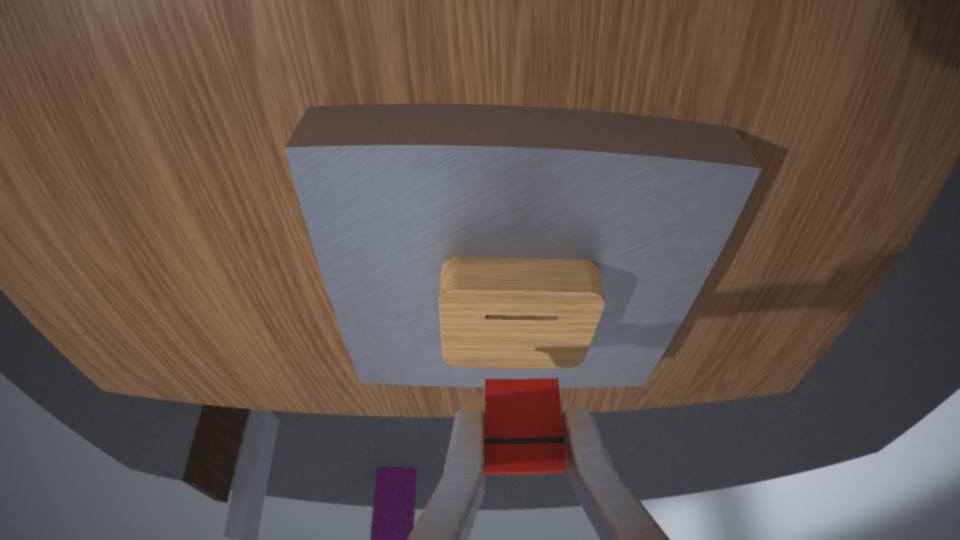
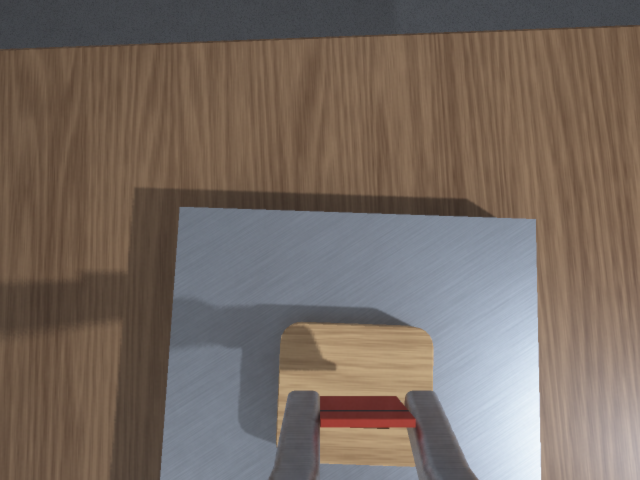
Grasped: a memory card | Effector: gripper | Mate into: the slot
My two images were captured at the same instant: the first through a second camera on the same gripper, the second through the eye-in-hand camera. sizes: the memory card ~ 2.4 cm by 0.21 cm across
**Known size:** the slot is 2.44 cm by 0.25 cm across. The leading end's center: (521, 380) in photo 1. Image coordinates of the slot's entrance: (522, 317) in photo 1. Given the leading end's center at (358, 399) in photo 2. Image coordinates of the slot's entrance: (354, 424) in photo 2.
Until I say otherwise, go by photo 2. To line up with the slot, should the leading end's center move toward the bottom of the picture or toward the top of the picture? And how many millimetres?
11.3 mm down
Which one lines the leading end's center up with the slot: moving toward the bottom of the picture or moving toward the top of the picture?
Down
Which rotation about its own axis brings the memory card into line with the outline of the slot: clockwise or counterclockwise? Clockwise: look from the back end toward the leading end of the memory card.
Clockwise
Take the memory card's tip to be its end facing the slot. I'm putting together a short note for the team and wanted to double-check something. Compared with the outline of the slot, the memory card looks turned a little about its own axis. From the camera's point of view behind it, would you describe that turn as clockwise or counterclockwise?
Counterclockwise
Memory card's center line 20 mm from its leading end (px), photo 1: (524, 436)
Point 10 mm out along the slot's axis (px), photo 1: (523, 343)
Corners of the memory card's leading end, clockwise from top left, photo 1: (485, 378), (558, 377), (557, 380), (485, 381)
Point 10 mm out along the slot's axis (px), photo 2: (356, 431)
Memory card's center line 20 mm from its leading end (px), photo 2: (363, 413)
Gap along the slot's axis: 17.2 mm
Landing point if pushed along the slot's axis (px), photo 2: (354, 390)
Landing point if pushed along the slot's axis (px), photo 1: (519, 336)
